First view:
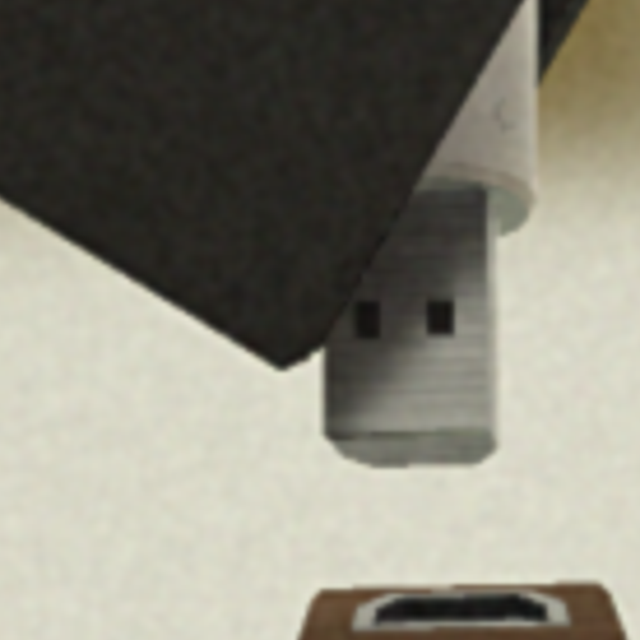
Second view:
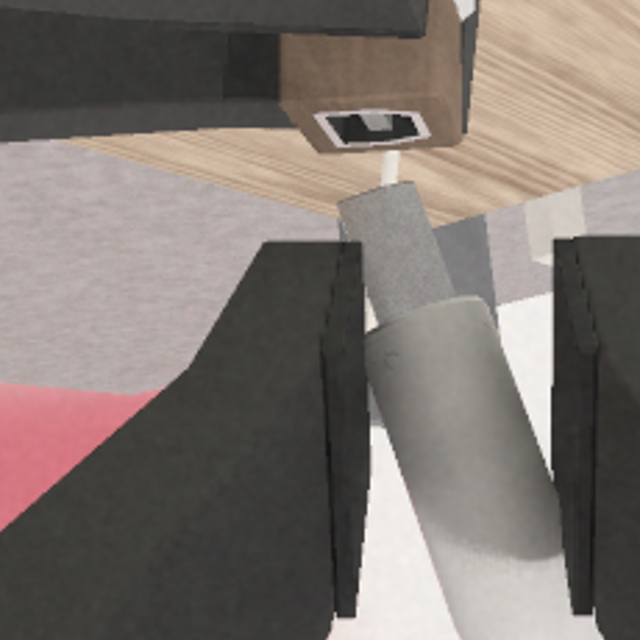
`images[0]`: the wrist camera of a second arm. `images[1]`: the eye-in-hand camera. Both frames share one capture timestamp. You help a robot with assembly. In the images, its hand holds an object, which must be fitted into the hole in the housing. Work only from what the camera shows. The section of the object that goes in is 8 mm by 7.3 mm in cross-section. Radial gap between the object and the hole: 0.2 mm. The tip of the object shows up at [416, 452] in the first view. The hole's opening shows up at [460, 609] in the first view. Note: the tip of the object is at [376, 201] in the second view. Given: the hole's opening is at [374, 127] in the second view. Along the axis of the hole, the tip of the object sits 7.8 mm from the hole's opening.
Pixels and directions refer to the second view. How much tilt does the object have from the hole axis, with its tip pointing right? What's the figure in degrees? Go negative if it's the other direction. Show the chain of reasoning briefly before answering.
Tip at [376, 201]
30 mm back along its center line: [489, 513]
If it were straight, that would be at [379, 533]
The difference has a component of 109.8 px right
At about 11.51 px/mm, that's 109.8 / 11.51 = 9.5 mm
Its rear end leans asin(9.5 / 30) = 18° that way, so its tip points left
Answer: -18
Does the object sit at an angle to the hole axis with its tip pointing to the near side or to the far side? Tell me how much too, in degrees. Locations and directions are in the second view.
3 degrees to the far side
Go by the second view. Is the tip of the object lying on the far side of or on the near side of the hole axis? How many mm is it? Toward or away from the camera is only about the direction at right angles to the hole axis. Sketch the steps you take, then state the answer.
The second view: tip at [376, 201], hole at [374, 127]
The first view: tip at [416, 452], hole at [460, 609]
Let g be the gap along the axis, d the offset away from the second view's camera, and s the offset to the right in the second view
s ≈ 0.2 mm
In the second view it looks 6.7 mm out along the axis: 0.95 g + 0.32 d = 6.7
In the first view it looks -2.0 mm across the axis (right is positive): 0.98 d + 0.19 s = -2.0
Solving: g = 7.8 mm, d = -2.1 mm
Answer: 2.1 mm to the near side
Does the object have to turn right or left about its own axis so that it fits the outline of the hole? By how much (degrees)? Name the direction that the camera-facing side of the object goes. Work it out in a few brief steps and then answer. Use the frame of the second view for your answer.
Across its tip, its midline runs from [339, 214] to [414, 188]
Matched to the hole, that would run from [340, 215] to [413, 186]
So it's rolled about 8° right
Answer: 8 degrees left
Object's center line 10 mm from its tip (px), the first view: [415, 253]
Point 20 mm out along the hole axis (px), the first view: [451, 195]
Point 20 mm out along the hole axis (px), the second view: [376, 336]
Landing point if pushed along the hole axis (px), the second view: [376, 120]
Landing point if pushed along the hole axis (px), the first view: [420, 608]
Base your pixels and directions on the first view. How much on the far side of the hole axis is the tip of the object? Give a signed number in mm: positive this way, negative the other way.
+0.6
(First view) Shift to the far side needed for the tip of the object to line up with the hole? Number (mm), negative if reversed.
-0.6
